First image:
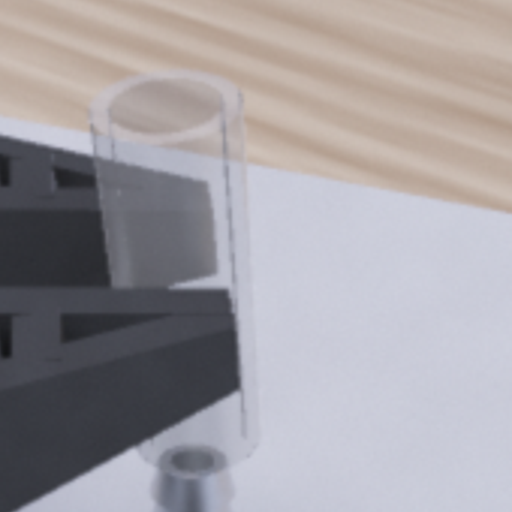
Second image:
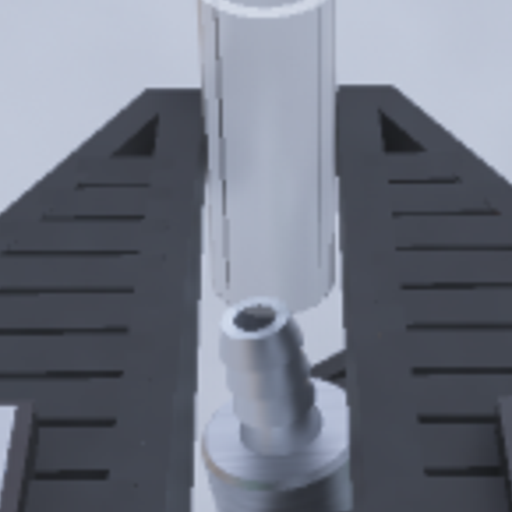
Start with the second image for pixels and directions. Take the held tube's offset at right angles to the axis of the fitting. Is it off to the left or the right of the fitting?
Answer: right
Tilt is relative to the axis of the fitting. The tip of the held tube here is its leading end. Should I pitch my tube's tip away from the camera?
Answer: No.
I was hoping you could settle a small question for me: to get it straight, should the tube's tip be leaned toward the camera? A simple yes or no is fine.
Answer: Yes
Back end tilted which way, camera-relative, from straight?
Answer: Toward the camera.
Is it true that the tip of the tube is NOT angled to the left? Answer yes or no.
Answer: no
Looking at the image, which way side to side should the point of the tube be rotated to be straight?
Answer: Right
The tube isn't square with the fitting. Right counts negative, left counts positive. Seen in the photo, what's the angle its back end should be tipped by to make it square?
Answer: 9°
